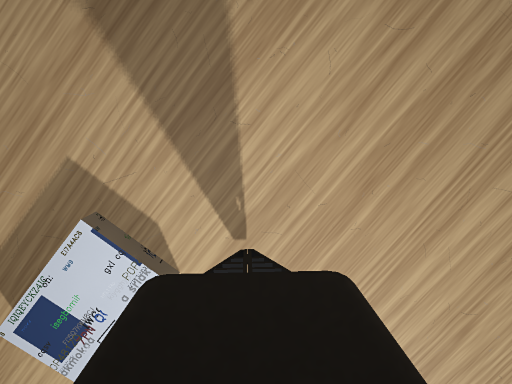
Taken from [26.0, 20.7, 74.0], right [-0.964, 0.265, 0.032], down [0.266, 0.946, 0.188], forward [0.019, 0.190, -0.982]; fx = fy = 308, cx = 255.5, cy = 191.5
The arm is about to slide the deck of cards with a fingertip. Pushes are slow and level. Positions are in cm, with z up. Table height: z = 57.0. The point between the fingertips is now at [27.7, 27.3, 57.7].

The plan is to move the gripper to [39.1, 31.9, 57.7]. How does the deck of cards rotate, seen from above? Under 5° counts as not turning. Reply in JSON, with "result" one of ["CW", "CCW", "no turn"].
{"result": "CW"}
